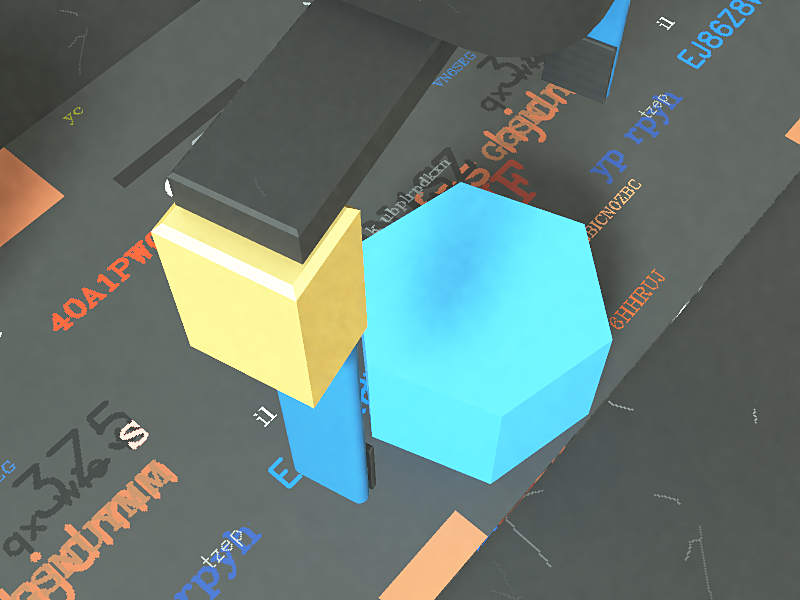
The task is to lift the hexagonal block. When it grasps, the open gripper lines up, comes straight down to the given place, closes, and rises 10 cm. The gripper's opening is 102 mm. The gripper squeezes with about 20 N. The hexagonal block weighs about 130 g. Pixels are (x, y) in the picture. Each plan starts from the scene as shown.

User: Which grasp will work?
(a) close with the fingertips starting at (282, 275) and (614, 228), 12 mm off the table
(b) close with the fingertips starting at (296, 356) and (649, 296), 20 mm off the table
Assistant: (b)
